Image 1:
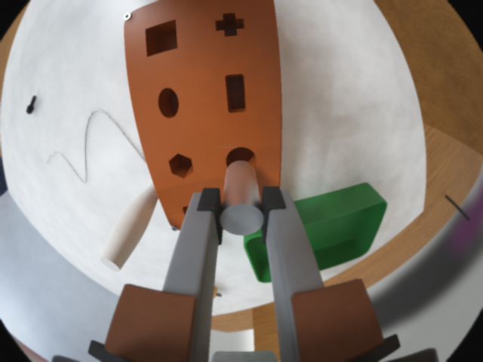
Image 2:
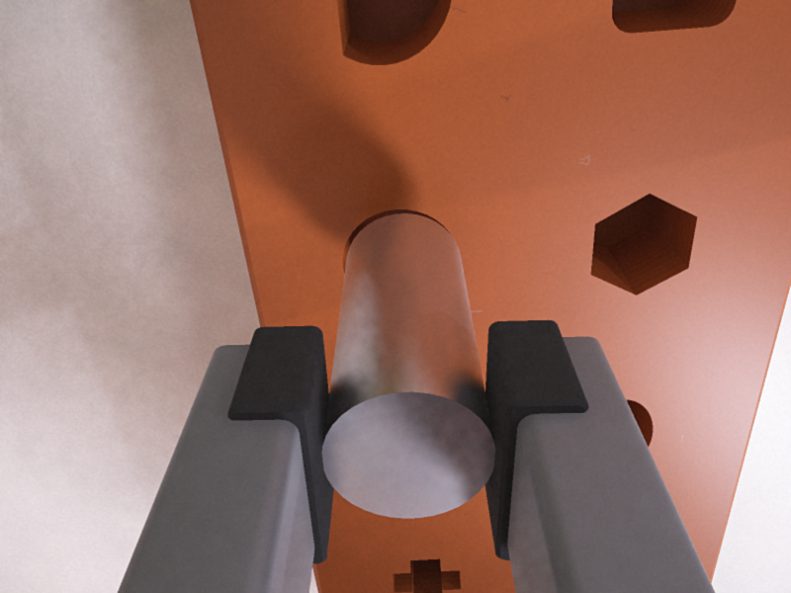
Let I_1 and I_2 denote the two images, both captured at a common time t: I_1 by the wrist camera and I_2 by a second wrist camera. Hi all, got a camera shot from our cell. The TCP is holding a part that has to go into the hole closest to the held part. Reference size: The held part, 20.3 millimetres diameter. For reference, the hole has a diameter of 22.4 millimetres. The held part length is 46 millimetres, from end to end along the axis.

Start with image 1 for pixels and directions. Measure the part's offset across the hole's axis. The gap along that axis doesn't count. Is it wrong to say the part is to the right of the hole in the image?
Yes

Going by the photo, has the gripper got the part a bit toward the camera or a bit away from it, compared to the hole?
A bit away from the camera, 5 mm.

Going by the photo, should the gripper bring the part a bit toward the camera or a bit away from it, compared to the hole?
A bit toward the camera, 5 mm.
